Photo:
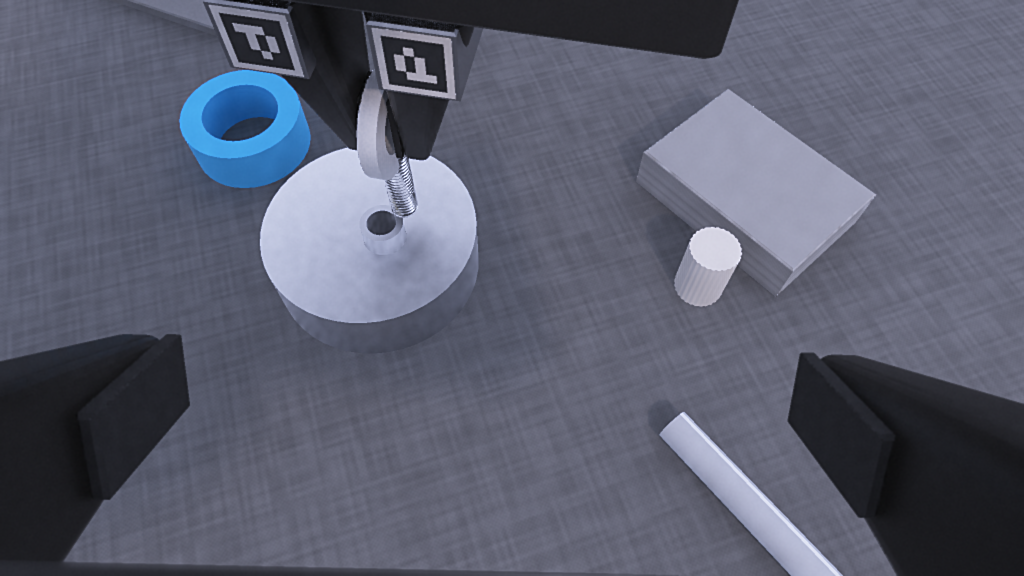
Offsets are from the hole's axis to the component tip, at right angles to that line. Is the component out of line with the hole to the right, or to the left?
right
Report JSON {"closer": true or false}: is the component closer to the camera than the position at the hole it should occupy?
{"closer": false}
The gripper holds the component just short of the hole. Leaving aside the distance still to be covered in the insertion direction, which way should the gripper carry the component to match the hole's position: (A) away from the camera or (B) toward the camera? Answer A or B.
B
